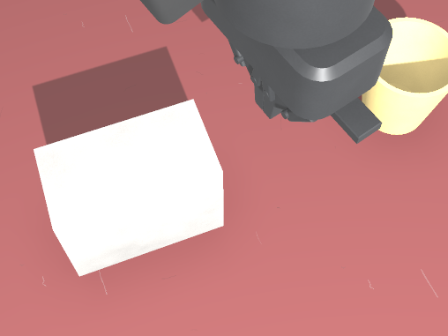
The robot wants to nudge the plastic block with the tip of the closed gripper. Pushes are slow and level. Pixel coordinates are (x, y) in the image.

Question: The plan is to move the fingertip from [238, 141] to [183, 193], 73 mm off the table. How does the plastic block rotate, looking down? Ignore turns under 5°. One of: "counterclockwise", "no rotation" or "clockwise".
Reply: clockwise
